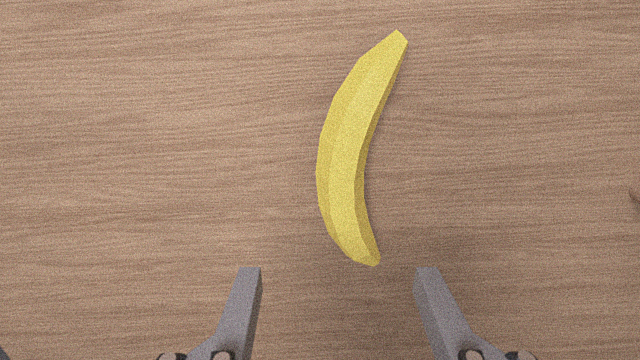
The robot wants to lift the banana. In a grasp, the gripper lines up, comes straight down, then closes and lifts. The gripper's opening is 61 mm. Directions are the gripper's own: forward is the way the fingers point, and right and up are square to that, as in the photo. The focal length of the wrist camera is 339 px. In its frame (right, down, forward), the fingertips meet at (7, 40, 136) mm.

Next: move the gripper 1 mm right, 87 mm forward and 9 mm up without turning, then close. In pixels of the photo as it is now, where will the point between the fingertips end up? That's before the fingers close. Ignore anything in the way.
(331, 166)

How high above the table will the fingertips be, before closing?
7 mm

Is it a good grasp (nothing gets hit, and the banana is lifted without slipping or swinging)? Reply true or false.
true
